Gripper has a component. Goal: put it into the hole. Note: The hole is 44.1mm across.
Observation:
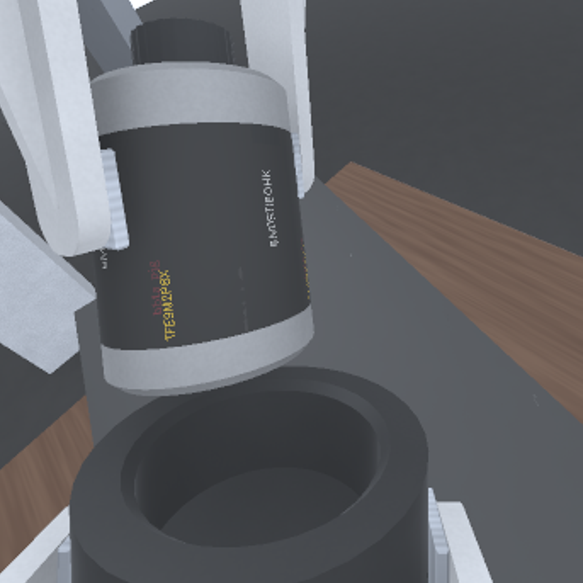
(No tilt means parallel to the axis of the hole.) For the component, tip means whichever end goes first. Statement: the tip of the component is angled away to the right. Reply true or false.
true

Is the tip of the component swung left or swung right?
It's swung right.

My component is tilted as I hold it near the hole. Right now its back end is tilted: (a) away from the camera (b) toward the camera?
a

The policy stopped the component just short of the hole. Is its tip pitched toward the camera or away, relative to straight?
Its tip is pitched toward the camera.

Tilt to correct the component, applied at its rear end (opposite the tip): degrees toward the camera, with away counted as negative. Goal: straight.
6°

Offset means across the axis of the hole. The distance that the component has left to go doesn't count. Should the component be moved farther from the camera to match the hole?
No

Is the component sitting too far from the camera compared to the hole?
Yes

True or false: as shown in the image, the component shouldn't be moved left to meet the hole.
True

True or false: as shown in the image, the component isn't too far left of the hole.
False

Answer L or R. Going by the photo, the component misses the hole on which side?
L
